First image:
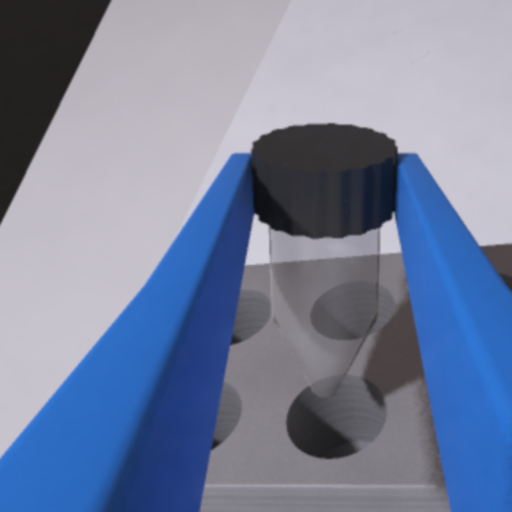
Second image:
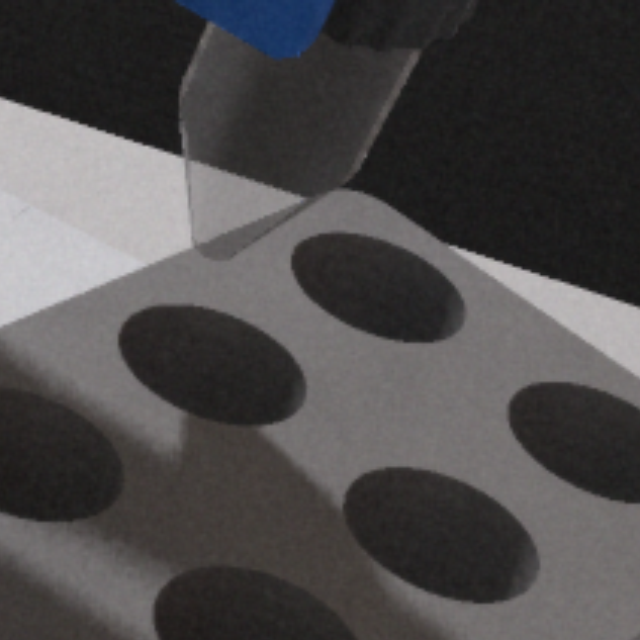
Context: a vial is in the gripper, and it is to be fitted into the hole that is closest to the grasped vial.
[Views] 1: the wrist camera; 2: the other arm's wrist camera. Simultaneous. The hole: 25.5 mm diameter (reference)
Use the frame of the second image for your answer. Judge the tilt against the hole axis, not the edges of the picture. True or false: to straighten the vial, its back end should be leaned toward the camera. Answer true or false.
false

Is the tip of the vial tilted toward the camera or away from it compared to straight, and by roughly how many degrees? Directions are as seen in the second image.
Away from the camera, 14°

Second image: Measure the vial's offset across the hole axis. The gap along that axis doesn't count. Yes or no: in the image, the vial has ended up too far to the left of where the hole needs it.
Yes

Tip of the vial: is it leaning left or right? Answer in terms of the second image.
Left.

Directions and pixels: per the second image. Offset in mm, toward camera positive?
-1.5 mm

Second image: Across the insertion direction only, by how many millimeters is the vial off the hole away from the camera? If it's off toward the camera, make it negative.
+1.5 mm

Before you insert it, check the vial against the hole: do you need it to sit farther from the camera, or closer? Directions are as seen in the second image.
Closer
